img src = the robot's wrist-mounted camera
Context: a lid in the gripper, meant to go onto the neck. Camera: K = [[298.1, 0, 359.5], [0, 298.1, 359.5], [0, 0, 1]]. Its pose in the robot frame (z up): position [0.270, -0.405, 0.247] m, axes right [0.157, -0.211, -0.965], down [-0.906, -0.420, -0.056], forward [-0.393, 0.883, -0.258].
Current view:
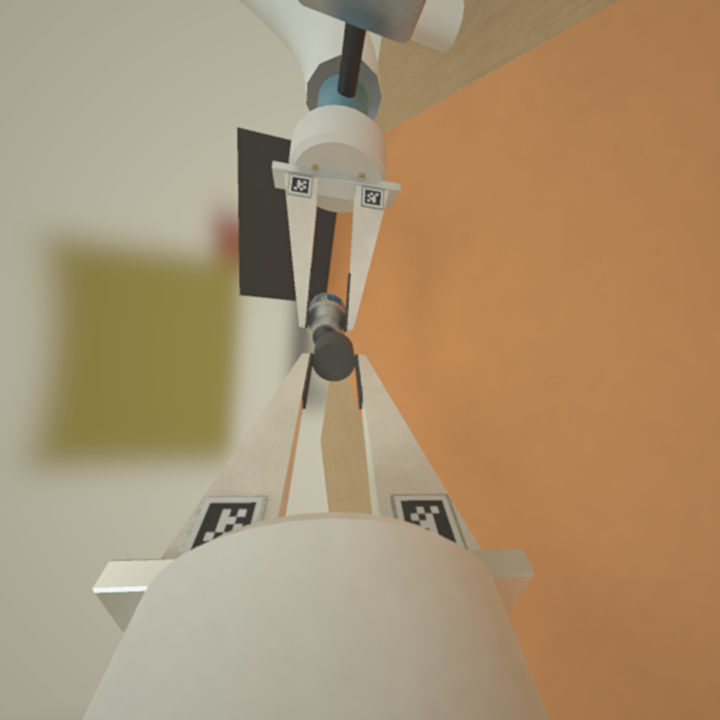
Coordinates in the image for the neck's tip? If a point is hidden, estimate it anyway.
(324, 337)
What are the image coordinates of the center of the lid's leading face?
(333, 349)
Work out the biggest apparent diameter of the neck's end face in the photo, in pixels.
30
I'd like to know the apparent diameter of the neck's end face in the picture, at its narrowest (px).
28
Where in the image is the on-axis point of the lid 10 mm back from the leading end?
(333, 356)
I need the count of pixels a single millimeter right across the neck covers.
1.6
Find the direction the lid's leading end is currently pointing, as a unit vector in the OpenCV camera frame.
[-0.08, -0.42, 0.90]
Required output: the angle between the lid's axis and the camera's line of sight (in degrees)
23
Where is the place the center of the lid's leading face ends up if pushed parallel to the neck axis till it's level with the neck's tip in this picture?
(334, 345)
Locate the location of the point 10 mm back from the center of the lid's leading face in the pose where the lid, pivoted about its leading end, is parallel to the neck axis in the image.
(333, 356)
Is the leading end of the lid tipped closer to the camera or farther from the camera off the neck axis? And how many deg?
1° closer
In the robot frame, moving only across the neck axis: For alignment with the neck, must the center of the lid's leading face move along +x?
yes
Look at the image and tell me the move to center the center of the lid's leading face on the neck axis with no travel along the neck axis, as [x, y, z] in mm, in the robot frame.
[4.5, 1.0, 6.5]
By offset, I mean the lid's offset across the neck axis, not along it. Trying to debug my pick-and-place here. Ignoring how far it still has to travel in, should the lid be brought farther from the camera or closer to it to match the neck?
Closer
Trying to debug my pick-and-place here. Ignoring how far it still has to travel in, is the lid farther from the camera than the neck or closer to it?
Farther
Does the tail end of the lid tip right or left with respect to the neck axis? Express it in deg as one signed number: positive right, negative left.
1
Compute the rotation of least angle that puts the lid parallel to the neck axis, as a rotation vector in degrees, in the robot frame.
[-1, 0, 1]
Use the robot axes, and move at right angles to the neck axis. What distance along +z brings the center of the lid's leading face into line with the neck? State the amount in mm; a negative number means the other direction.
6.5
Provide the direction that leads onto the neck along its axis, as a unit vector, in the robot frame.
[0.00, 0.99, -0.15]
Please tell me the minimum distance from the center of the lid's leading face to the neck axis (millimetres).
7.9
